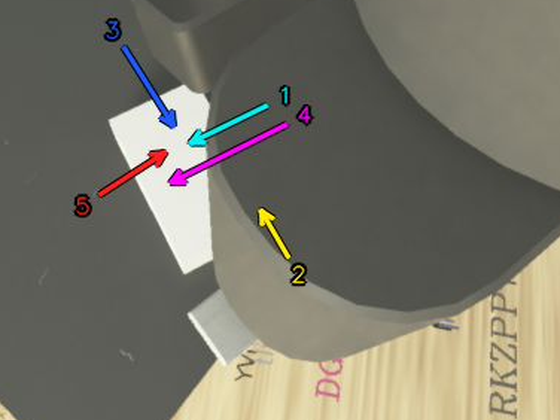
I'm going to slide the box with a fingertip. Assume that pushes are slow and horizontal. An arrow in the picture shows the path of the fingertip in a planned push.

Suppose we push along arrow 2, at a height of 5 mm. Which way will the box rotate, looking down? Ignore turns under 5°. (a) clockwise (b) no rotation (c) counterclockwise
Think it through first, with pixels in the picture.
The push goes from (288, 256) to (261, 210).
In the picture, it goes mostly up.
The center of mass is at (189, 174). Projected to the push's height, it's at (190, 178).
The push's line passes right of the center of mass.
Pushing up, right of the center of mass, turns it counterclockwise.
Answer: c
